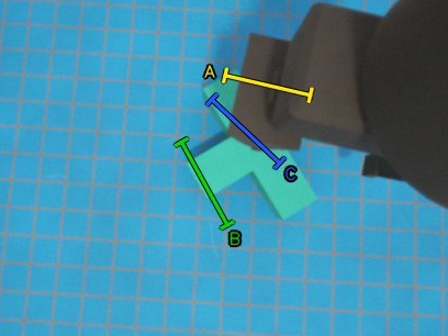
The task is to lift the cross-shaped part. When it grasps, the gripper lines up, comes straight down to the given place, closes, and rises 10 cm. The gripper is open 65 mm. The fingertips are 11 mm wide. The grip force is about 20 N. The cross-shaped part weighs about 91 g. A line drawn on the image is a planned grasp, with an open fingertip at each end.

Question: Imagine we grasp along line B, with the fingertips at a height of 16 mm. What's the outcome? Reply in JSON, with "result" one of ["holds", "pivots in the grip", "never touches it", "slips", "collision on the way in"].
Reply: {"result": "holds"}
